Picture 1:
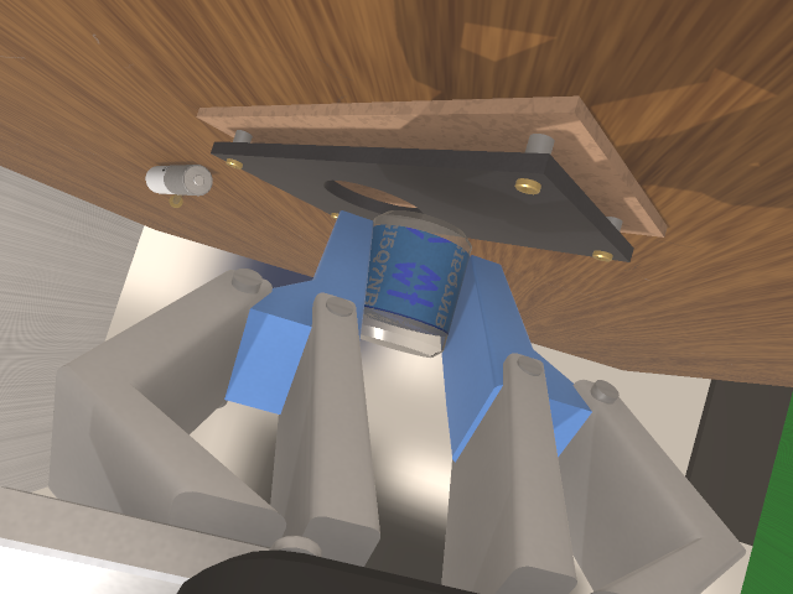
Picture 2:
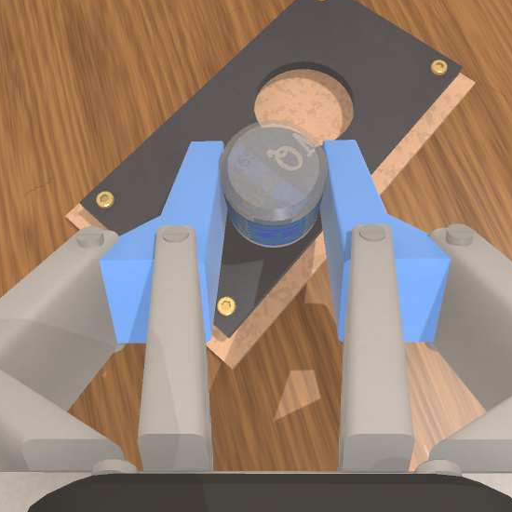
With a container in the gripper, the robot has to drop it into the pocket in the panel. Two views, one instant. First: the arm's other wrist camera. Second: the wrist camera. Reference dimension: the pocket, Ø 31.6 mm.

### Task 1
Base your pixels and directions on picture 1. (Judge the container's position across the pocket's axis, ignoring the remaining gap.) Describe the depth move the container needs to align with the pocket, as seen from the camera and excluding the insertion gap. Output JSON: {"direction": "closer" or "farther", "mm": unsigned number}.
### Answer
{"direction": "farther", "mm": 37.1}
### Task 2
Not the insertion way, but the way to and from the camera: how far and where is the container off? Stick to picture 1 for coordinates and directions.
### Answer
37.1 mm too close to the camera
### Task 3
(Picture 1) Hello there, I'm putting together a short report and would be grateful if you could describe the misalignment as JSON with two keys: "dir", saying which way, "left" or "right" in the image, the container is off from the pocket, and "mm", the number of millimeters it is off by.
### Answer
{"dir": "right", "mm": 14.9}
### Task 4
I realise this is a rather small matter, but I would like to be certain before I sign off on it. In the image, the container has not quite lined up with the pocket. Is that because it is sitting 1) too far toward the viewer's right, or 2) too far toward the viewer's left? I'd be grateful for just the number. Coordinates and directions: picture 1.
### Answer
1
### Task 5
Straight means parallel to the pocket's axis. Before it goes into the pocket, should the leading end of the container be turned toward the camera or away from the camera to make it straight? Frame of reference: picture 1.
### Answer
toward
